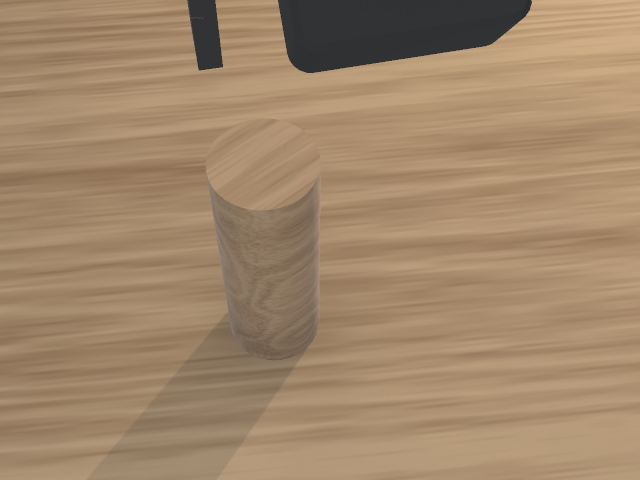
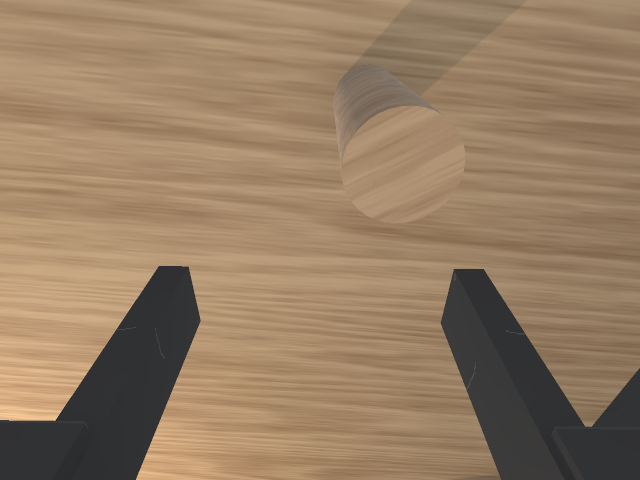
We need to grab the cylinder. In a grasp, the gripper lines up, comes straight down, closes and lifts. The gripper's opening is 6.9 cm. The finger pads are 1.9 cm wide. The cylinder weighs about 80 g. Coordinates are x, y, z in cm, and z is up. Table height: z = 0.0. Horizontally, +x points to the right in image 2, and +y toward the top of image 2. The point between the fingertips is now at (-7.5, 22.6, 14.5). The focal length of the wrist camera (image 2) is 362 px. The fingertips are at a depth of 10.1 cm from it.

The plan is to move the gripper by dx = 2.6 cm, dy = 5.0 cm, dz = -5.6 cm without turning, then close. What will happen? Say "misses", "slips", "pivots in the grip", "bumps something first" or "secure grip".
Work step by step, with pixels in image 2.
Open fingertips: (298, 68) and (502, 70)
Their height above the table: 8.9 cm
Way in: clear.
The fingers overlap it by 2.5 cm from their tips.
They meet a corner or a slope.
That's too steep for friction to hold.
Answer: slips

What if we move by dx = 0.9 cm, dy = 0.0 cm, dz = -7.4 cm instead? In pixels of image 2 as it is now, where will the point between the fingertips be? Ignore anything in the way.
(342, 187)

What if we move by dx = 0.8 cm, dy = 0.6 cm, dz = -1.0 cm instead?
(347, 254)

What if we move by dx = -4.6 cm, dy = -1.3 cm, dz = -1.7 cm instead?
(184, 287)

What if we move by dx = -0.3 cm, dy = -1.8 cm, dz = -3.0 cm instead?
(314, 277)
